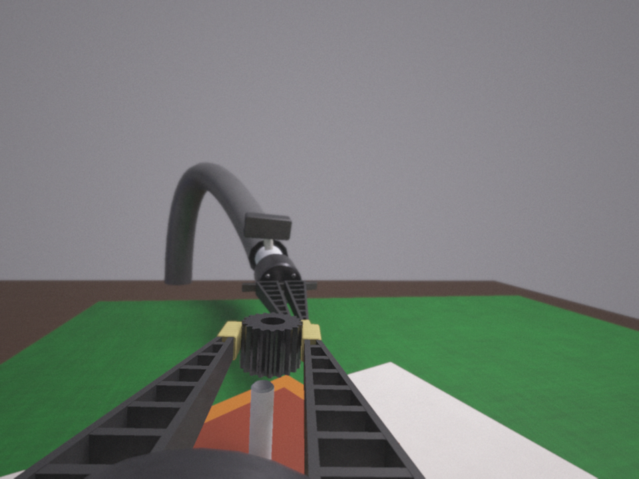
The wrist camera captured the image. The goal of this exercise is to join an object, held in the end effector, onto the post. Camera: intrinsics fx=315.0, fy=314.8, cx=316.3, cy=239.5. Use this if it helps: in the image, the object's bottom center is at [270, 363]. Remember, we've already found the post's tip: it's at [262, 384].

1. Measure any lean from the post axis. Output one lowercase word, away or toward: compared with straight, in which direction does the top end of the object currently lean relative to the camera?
away
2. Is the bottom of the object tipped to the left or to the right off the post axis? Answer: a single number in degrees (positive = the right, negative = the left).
-1
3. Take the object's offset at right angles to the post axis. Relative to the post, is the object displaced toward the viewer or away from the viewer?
Away from the viewer
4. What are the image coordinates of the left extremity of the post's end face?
[253, 385]
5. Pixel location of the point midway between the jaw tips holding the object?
[272, 333]
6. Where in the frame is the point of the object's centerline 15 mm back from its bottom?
[272, 335]
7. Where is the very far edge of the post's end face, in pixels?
[263, 380]
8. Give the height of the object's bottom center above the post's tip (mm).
9.6 mm
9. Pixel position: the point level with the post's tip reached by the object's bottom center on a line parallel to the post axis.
[269, 381]
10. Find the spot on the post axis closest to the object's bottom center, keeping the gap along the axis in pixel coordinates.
[263, 366]
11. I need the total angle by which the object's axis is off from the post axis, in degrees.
2°
